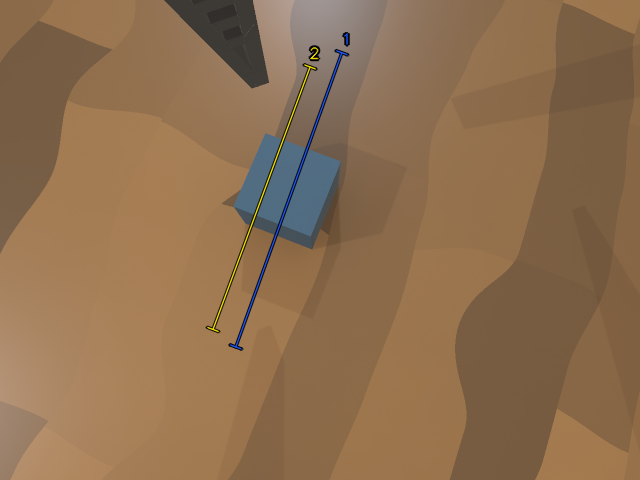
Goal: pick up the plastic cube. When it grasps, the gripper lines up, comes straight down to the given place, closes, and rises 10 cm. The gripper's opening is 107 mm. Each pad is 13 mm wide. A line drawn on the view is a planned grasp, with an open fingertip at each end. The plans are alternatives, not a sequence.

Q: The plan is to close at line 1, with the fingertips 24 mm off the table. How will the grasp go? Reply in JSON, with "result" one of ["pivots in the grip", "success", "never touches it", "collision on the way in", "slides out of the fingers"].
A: {"result": "success"}

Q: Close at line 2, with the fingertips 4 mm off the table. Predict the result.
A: It's held firmly, and lifts cleanly.
